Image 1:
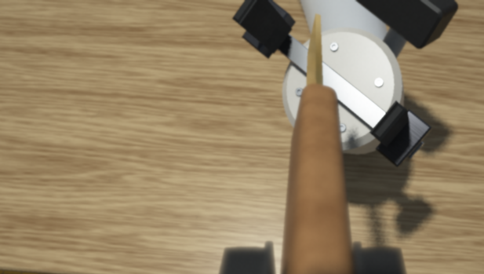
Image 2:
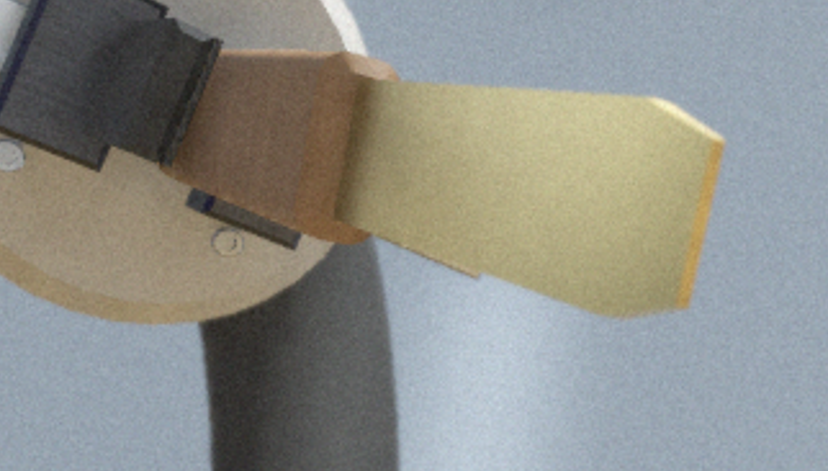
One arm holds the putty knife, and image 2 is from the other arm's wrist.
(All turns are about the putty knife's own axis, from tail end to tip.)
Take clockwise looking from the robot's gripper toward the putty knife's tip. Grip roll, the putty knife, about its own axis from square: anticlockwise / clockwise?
Clockwise
